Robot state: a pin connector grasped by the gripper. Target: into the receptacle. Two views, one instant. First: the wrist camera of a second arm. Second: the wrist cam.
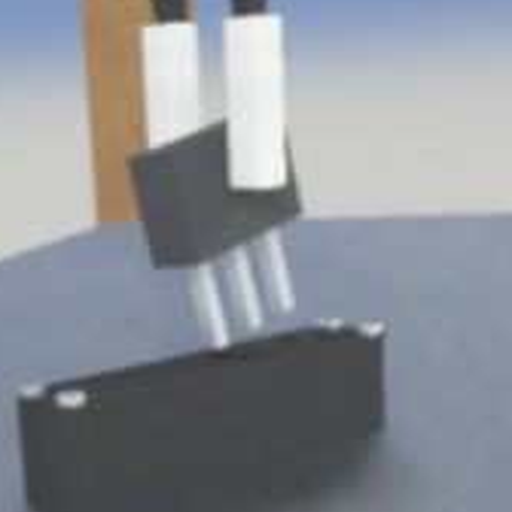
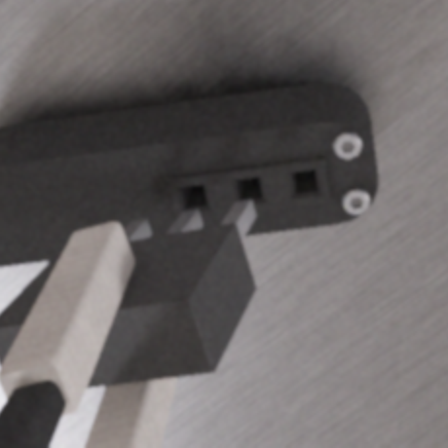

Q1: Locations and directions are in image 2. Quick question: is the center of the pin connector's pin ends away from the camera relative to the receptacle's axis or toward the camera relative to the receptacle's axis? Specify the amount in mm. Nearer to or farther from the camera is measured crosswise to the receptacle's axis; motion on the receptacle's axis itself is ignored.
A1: 6.3 mm away

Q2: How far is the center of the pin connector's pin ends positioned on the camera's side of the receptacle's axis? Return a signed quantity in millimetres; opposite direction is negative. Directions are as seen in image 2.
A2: -6.3
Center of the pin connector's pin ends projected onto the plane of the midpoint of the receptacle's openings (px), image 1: (251, 349)

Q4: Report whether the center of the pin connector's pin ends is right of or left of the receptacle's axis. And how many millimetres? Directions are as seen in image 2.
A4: 10.1 mm left
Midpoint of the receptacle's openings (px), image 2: (249, 190)
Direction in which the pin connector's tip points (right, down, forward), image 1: [0.25, 0.91, 0.34]
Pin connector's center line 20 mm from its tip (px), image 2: (155, 269)
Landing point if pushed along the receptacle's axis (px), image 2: (196, 206)
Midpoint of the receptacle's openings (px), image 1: (283, 340)
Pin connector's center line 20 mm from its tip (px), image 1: (230, 240)
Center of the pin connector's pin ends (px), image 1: (250, 327)

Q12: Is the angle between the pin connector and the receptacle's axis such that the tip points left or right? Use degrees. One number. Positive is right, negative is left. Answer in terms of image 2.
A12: 11.4

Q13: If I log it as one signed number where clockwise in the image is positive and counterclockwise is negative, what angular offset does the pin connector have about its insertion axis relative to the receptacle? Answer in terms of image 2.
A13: -7.9°
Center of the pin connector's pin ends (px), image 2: (192, 218)

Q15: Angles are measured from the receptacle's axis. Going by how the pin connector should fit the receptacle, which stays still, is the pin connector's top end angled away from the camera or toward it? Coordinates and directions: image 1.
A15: The top end is angled 4.5 degrees toward the camera.

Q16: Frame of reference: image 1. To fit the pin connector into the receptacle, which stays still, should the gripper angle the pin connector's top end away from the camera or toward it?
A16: Angle the top end 4.5 degrees away from the camera.
